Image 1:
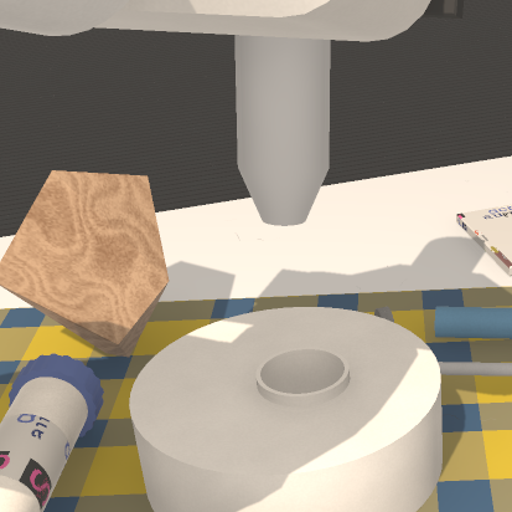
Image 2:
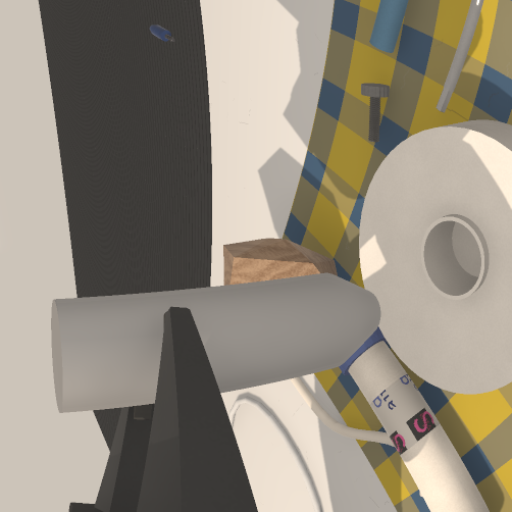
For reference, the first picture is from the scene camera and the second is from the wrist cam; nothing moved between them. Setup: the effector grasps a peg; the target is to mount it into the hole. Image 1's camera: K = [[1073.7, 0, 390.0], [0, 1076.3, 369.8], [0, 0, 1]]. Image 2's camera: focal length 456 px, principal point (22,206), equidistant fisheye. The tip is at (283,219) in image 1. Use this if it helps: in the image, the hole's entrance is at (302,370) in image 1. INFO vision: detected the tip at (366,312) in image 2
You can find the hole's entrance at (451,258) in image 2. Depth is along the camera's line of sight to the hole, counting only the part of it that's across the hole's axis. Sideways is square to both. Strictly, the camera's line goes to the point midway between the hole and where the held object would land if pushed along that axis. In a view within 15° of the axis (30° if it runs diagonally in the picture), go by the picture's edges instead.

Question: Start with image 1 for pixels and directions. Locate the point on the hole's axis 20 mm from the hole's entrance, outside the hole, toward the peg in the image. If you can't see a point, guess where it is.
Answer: (297,317)
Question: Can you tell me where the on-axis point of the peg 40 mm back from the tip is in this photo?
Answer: (283,83)
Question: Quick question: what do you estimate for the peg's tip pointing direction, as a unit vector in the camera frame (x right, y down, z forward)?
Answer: [-0.03, 0.92, 0.39]
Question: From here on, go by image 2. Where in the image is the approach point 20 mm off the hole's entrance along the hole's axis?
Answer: (424,274)
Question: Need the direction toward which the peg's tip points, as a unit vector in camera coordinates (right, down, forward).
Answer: [1.00, -0.04, 0.02]
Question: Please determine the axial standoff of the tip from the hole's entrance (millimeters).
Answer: 55 mm
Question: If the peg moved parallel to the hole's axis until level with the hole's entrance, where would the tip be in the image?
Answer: (454,264)
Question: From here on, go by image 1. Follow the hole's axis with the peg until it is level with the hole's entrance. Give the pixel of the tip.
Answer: (299,374)
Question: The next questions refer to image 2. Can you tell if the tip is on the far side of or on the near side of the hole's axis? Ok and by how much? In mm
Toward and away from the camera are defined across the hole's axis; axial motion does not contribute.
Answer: 0 mm
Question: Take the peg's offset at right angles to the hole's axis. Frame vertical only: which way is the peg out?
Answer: Toward the bottom
